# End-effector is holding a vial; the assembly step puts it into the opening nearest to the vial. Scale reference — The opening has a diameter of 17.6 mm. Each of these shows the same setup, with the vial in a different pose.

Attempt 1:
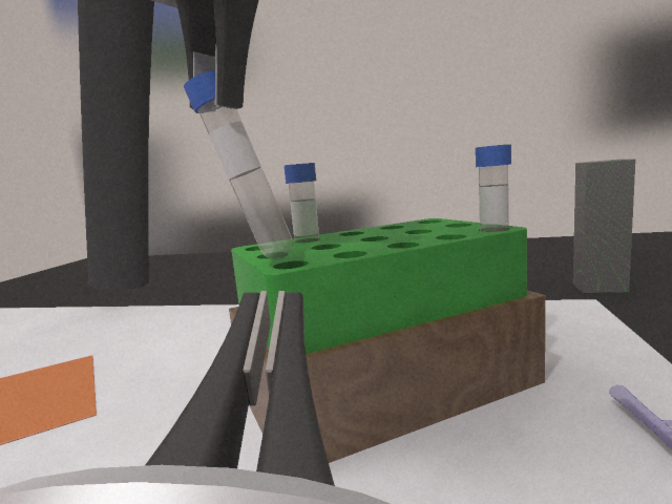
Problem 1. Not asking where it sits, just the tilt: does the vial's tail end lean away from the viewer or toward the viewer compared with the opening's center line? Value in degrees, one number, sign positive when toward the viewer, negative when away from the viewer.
-3
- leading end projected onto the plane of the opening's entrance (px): (283, 265)

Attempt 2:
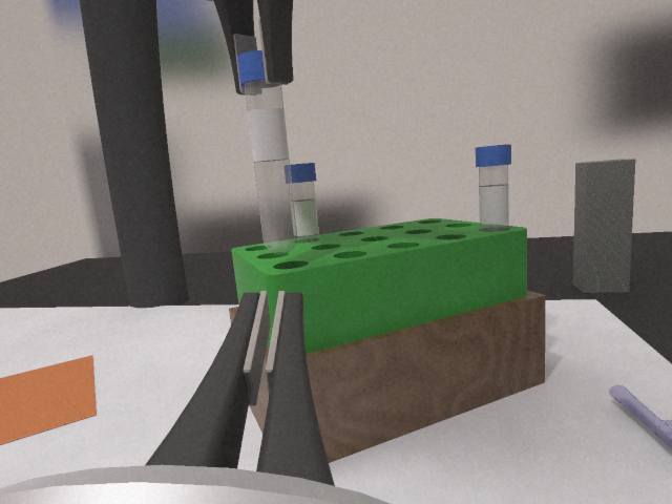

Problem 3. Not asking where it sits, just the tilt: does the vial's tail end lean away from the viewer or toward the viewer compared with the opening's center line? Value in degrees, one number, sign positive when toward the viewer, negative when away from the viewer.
0
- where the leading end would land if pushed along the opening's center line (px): (283, 266)

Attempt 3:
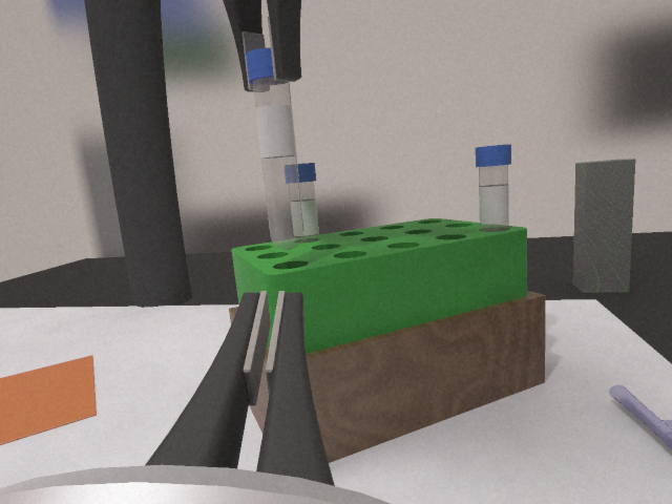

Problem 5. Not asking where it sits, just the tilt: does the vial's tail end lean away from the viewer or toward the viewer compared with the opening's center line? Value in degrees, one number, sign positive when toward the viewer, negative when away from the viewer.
0
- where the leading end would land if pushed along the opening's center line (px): (290, 264)

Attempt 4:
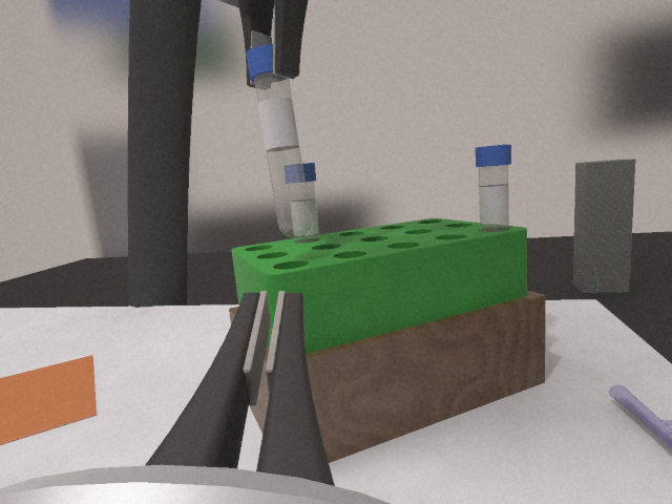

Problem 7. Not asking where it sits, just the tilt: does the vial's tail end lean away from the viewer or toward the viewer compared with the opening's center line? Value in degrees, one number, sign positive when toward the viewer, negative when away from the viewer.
-4
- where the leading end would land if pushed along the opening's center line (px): (299, 261)

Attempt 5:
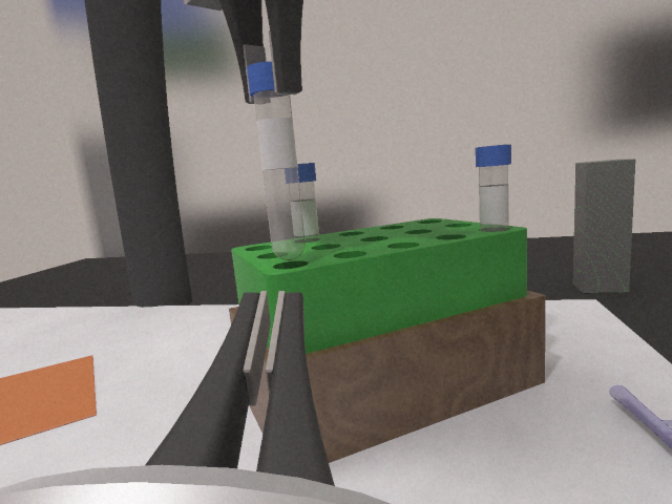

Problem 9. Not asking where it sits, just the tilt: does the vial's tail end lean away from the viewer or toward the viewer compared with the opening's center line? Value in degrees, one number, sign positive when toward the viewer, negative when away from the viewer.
0
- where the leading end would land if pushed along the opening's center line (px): (290, 264)

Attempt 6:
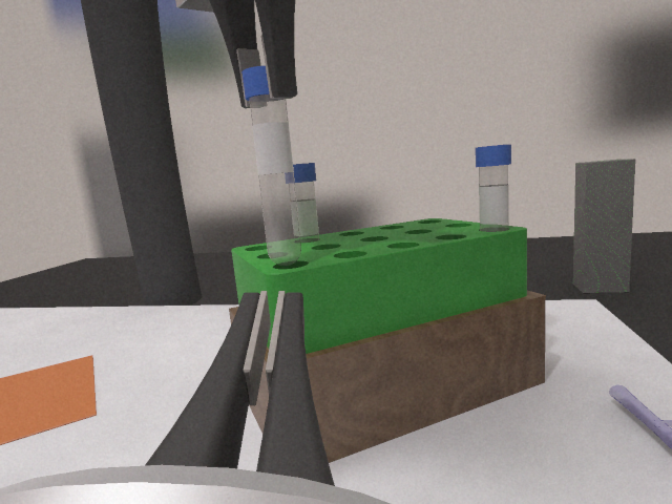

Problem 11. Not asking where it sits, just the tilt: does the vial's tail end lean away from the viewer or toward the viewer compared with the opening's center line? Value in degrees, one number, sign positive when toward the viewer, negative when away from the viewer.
0
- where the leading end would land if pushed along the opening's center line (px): (286, 266)

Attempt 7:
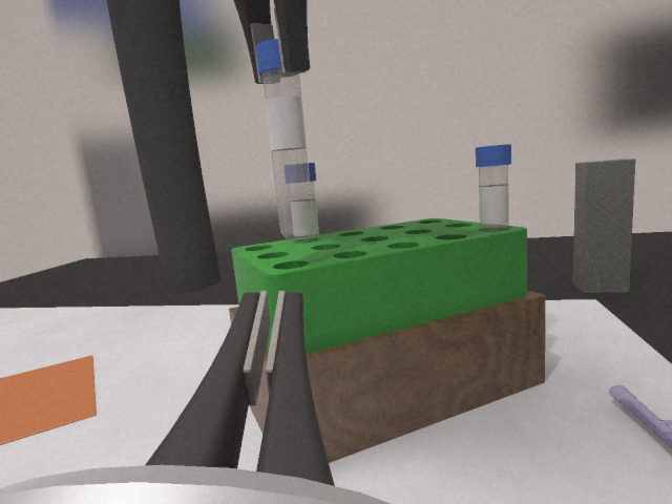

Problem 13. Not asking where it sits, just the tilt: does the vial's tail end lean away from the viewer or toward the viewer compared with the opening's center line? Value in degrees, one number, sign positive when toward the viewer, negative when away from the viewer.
0
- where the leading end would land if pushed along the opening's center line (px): (300, 264)

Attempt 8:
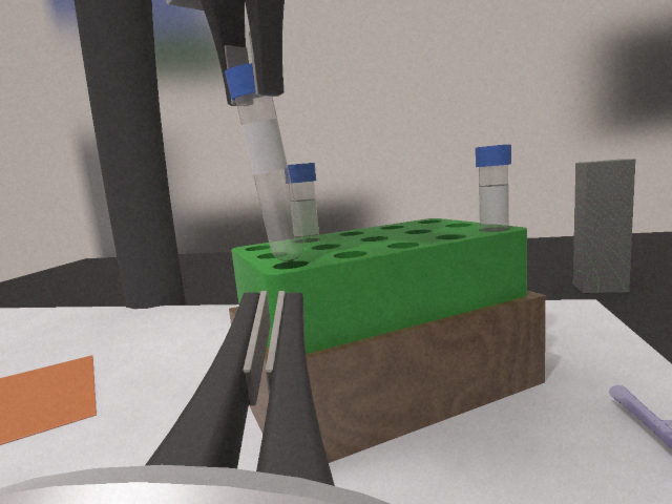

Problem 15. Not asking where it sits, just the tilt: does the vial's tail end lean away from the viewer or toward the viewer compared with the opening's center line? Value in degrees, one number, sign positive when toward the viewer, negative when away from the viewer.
+3
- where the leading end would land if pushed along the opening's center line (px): (291, 264)
